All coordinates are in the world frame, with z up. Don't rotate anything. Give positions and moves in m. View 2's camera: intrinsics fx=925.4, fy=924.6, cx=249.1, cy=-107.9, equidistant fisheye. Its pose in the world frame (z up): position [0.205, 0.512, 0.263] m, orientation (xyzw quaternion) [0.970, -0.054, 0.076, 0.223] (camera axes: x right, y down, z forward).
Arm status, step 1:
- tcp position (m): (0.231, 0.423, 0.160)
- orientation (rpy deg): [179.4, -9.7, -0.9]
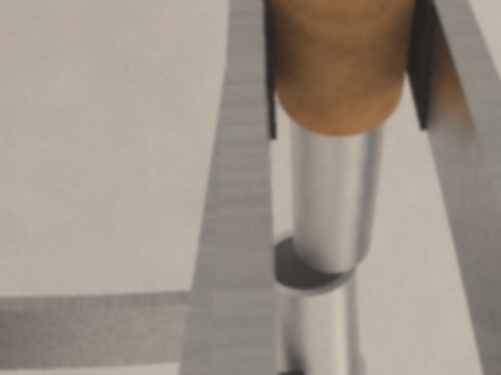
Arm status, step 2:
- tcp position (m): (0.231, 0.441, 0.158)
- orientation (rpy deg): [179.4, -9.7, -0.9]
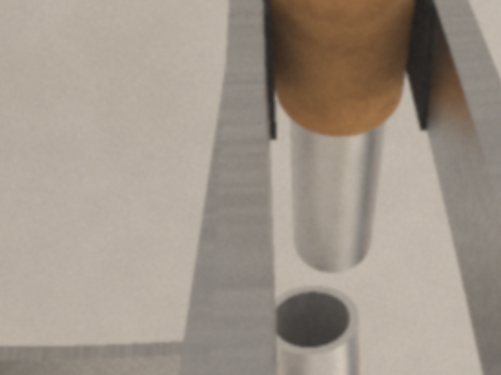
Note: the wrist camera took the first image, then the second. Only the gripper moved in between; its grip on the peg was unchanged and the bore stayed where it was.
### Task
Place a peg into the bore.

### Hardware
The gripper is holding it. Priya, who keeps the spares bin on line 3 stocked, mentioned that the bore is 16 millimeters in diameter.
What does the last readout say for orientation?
[179.4, -9.7, -0.9]
